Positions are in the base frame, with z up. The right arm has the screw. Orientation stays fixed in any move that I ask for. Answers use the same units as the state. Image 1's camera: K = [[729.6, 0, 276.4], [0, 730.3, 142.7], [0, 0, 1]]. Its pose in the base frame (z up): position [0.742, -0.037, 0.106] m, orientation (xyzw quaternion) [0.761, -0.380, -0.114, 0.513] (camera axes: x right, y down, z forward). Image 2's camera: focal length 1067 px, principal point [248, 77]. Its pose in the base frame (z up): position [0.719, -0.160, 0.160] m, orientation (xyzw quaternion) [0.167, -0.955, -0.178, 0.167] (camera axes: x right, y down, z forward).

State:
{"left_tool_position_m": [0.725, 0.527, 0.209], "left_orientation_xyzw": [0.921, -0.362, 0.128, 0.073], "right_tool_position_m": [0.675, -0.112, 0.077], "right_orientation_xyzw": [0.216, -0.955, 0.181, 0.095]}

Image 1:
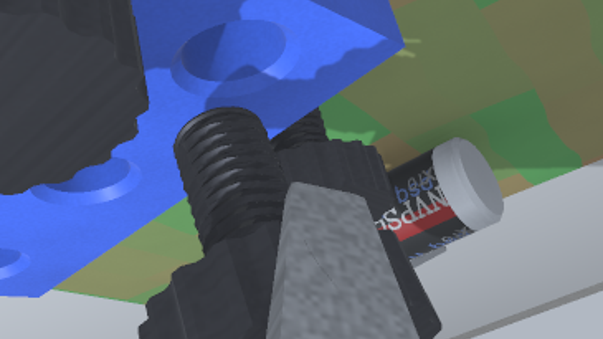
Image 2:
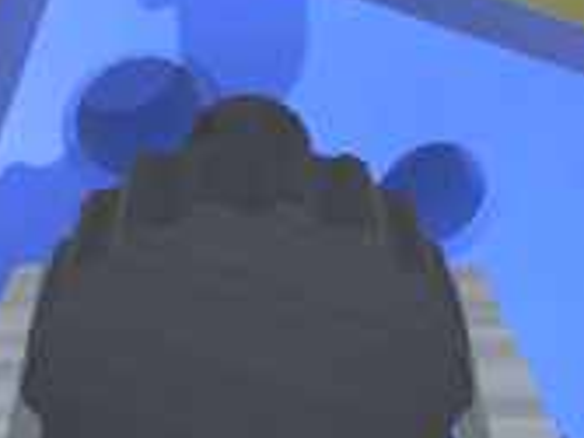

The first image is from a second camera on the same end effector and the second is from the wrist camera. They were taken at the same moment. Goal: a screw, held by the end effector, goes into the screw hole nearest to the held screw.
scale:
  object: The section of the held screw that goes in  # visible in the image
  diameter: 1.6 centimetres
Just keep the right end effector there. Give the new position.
[0.675, -0.112, 0.077]
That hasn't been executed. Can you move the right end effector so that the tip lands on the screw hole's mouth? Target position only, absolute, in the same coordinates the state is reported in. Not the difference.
[0.686, -0.108, 0.069]
